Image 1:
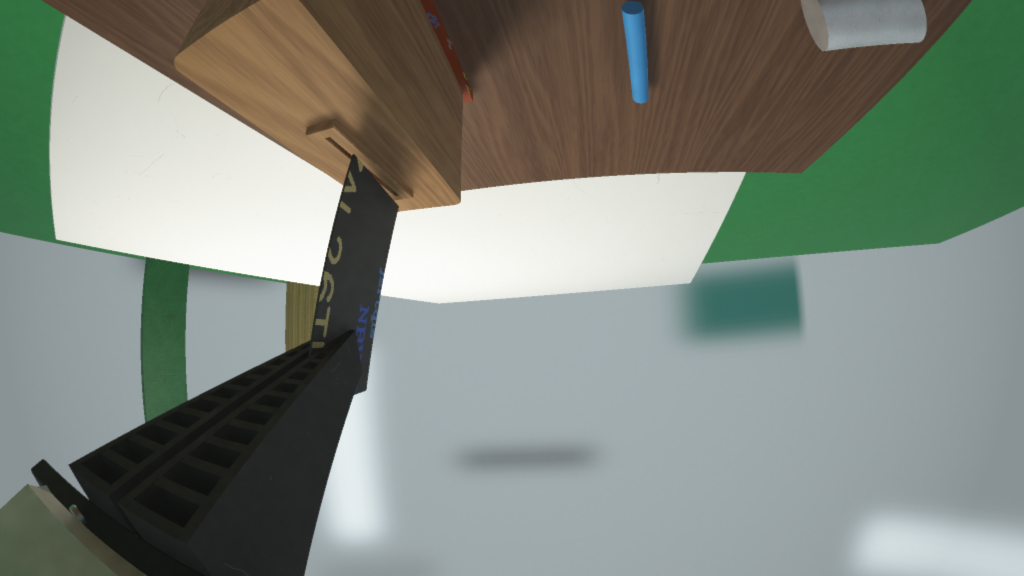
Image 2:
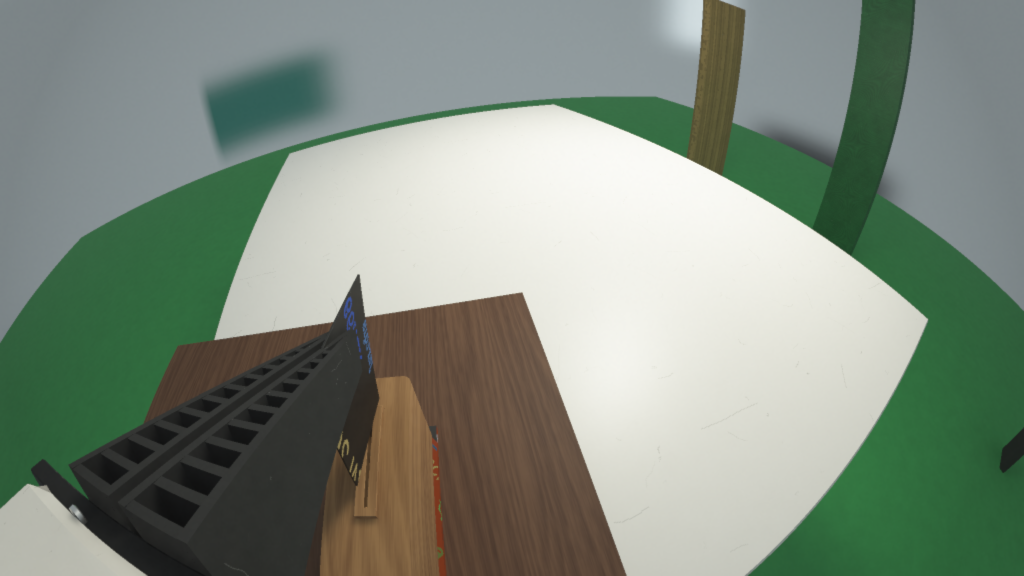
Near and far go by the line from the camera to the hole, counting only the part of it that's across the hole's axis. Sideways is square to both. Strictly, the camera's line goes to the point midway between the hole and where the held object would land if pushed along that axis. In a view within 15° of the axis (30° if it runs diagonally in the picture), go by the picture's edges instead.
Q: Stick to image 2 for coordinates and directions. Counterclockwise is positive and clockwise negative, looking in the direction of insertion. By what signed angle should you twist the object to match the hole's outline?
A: +8°

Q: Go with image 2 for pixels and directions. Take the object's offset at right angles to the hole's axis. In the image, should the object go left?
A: Yes

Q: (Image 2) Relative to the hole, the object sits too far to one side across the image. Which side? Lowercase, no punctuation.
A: right

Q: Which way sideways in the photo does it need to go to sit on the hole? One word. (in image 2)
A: left

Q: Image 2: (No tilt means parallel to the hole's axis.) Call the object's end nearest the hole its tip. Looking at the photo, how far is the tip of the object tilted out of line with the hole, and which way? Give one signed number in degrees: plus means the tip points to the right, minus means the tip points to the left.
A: -8°

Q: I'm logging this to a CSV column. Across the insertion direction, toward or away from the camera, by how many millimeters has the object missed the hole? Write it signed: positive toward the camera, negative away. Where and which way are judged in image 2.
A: -8.1
